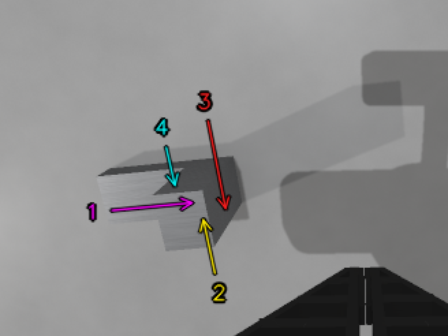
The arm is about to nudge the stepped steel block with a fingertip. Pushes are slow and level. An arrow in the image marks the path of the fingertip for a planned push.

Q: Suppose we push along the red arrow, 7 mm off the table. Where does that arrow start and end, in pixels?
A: From (208, 120) to (225, 208)

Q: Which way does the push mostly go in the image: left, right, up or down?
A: down

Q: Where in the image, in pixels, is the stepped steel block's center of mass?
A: (183, 196)

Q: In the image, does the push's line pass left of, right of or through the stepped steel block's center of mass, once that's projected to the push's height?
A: Right of it

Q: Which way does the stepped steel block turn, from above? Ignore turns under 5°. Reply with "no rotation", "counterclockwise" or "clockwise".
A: clockwise
